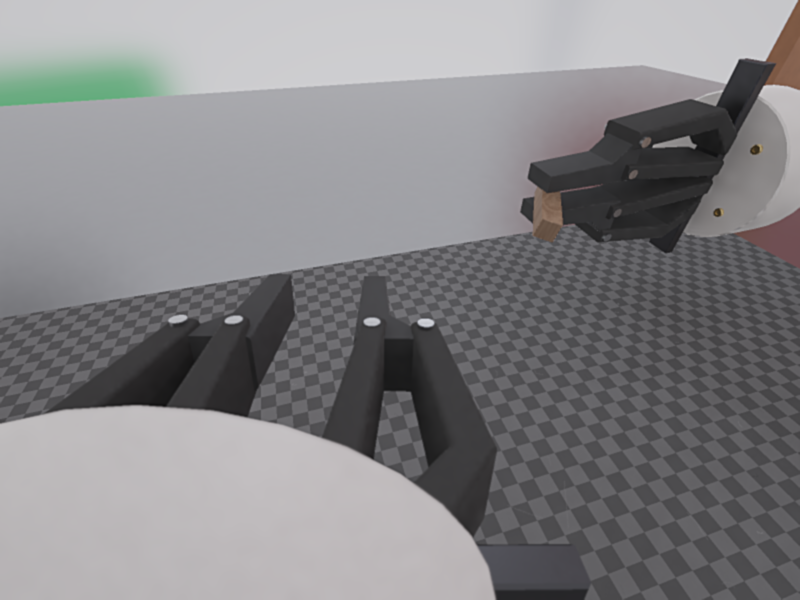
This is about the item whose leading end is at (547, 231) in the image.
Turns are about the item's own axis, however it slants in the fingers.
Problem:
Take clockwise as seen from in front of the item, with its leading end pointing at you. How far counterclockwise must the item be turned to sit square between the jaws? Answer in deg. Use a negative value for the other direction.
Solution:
13
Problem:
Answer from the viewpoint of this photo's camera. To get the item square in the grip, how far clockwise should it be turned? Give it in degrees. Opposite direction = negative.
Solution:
-13
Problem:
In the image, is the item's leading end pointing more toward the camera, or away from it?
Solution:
Toward
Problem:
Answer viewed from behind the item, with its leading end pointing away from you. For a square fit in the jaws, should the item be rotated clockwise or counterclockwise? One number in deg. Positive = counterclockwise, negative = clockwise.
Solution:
-13
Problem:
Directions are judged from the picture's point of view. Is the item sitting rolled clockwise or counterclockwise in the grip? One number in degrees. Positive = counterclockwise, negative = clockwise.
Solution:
-13
